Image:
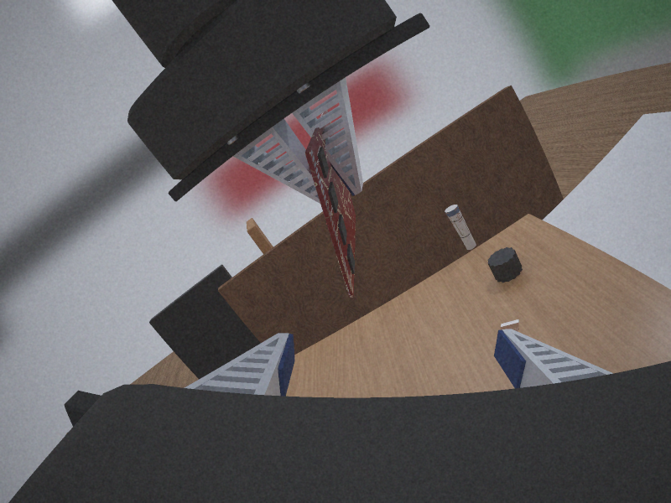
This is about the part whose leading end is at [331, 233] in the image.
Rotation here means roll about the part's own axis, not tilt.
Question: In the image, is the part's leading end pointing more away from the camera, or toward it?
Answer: toward
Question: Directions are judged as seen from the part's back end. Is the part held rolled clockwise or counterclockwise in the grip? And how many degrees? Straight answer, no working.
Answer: 20° counterclockwise
